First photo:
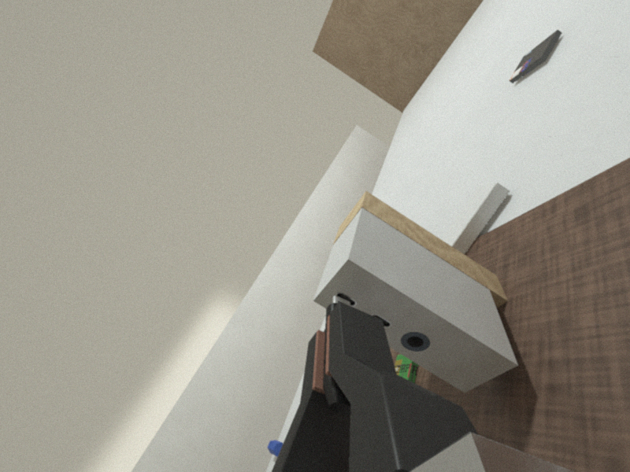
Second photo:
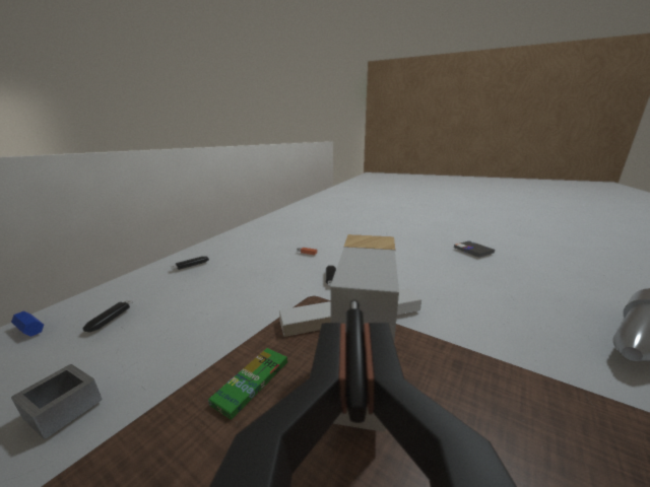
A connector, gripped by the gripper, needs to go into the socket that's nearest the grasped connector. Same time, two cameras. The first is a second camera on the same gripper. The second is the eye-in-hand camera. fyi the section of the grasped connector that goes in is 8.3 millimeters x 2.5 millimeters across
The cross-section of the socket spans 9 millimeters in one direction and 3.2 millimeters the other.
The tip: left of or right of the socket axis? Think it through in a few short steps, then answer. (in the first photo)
Tip at (341, 300), socket at (345, 299)
Gap along the axis ≈ 2.0 mm
Pushed straight in, it lands at (342, 297)
Its miss has a component of 4.1 px left
Scale that way ≈ 2.32 px/mm
Offset = 4.1 / 2.32 = 1.8 mm
=> Left
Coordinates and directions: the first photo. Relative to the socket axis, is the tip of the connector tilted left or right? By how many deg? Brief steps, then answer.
Tip at (341, 300)
30 mm back along its center line: (342, 359)
If it were straight, that would be at (326, 359)
The difference has a component of 15.6 px right
At about 2.95 px/mm, that's 15.6 / 2.95 = 5.3 mm
Its tail end leans asin(5.3 / 30) = 10° that way, so its tip points left
=> Left, 10°
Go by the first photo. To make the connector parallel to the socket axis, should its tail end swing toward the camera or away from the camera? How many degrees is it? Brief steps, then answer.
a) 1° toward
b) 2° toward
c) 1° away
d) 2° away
If it were straight, the connector would be seen about 44° from end-on
It's seen about 42° from end-on
Its tail end leans 44 - 42 = 2° toward the camera, so its tip points away from the camera
=> d
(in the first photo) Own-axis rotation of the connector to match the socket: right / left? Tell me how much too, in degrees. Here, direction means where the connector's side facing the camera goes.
Right, 3°
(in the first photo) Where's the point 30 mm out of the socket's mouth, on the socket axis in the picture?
(332, 356)
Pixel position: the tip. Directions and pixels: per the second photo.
(354, 308)
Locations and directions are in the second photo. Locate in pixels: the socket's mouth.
(354, 309)
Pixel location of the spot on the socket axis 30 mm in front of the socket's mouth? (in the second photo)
(346, 356)
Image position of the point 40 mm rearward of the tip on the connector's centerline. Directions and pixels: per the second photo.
(356, 392)
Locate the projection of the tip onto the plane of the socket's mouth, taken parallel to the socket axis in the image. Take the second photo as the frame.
(354, 305)
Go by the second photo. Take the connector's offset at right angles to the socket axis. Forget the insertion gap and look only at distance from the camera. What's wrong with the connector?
Too close to the camera.
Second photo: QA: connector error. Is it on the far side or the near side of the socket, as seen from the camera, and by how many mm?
Near side, 1.9 mm
